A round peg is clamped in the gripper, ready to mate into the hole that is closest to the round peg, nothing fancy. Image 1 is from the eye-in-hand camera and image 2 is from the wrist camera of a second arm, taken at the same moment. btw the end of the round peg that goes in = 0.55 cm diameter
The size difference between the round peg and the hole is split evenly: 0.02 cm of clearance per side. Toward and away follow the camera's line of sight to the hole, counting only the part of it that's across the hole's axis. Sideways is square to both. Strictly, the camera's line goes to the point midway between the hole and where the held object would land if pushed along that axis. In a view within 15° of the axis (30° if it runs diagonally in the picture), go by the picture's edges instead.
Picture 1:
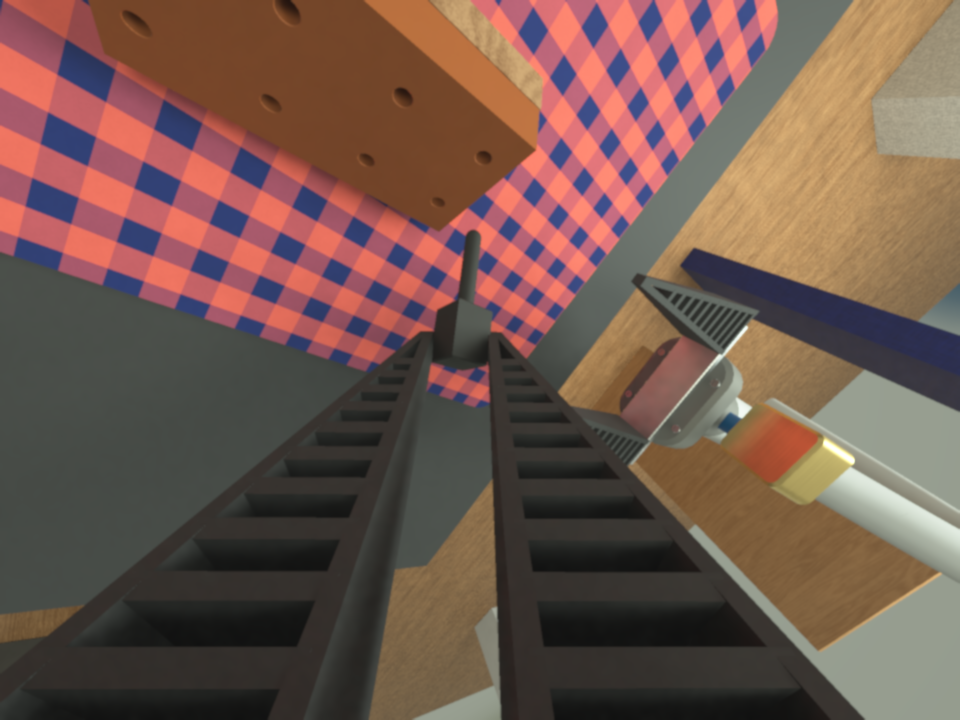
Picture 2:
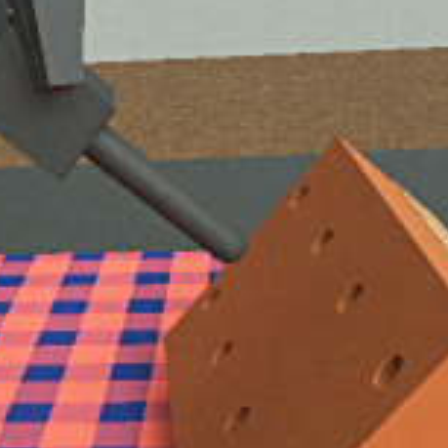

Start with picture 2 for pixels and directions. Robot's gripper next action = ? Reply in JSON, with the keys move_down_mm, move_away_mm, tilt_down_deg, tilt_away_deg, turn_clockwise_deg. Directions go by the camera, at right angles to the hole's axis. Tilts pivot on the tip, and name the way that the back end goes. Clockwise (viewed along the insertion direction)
{"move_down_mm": -0.1, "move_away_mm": -0.1, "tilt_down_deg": 0, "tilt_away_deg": 0, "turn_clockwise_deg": 0}
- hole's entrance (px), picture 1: [483, 158]
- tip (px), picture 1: [474, 231]
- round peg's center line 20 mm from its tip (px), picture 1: [467, 284]
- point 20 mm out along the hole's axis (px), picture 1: [477, 204]
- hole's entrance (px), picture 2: [388, 370]
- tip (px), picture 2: [242, 256]
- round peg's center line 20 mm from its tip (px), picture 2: [138, 173]
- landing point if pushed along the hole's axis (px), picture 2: [387, 370]
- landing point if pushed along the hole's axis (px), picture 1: [483, 158]
